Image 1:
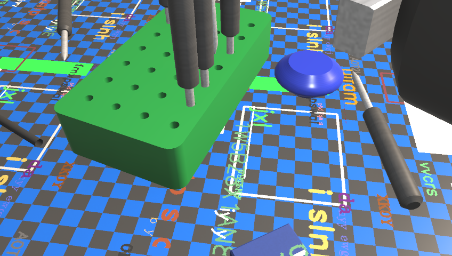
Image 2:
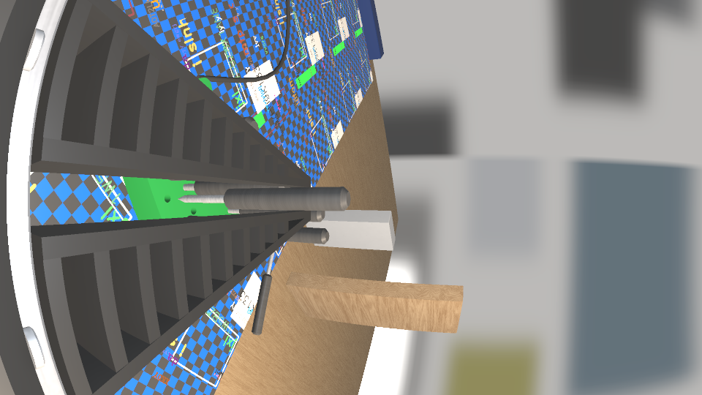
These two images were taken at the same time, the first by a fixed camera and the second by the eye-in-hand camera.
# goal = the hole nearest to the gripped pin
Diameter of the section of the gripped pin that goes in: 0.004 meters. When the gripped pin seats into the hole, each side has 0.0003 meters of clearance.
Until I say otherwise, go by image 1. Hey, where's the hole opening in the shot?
(218, 67)
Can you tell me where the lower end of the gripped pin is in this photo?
(214, 53)
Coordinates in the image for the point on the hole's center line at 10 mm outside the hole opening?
(217, 51)
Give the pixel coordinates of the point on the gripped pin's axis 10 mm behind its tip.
(213, 36)
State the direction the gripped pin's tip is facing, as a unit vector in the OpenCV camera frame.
[0.05, 0.73, 0.68]
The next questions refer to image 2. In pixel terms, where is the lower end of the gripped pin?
(178, 198)
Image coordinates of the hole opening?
(167, 198)
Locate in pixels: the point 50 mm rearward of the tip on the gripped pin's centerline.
(249, 198)
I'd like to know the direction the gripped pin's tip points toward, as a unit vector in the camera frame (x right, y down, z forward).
[-0.96, 0.00, 0.27]
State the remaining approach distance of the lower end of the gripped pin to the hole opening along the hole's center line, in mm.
7 mm
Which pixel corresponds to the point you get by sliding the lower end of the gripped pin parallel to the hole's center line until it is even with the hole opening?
(170, 198)
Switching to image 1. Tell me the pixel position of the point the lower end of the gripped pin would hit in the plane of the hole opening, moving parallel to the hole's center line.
(215, 65)
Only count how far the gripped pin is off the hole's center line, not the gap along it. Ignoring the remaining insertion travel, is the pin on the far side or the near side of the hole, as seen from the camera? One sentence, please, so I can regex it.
It is on the far side.
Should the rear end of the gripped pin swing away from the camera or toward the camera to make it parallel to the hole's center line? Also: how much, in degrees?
Toward, 2°
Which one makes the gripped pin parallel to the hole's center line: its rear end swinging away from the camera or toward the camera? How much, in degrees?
Toward, 2°
